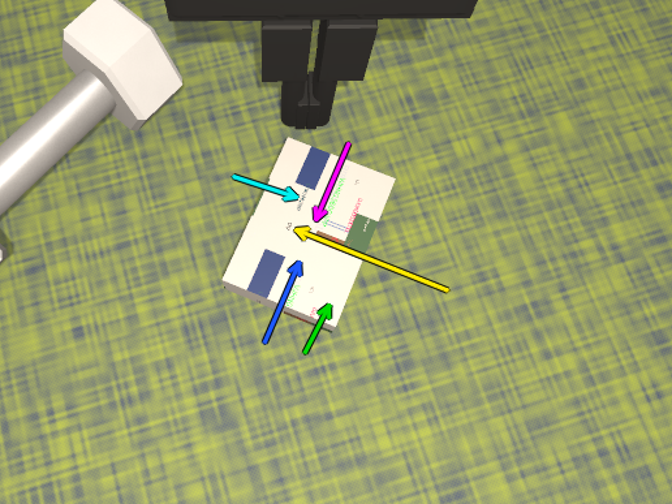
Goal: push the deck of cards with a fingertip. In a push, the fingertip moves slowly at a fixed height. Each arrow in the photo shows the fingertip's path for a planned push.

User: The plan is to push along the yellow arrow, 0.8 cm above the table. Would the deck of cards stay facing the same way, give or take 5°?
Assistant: Yes.
